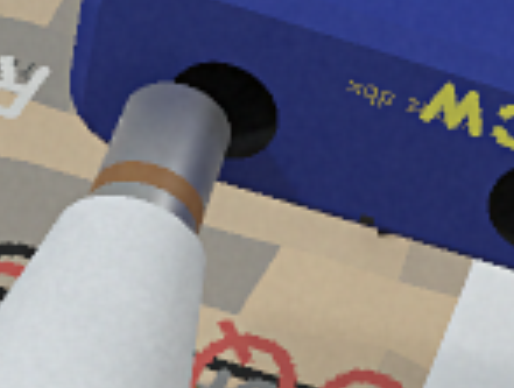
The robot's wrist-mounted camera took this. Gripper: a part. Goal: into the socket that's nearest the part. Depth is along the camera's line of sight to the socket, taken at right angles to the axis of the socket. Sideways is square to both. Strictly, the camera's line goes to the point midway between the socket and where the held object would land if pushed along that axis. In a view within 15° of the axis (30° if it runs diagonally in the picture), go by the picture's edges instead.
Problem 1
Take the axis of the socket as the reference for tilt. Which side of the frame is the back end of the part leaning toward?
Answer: Right

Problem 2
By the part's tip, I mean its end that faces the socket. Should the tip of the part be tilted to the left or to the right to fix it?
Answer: The tip should be tilted to the right.

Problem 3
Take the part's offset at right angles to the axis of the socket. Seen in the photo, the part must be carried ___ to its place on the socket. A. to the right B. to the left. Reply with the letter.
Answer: A

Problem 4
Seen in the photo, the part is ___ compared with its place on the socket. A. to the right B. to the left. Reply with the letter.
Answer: B

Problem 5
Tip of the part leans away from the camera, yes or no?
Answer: No

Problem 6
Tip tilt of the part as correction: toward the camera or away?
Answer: As correction, the tip should be tilted 10° away from the camera.
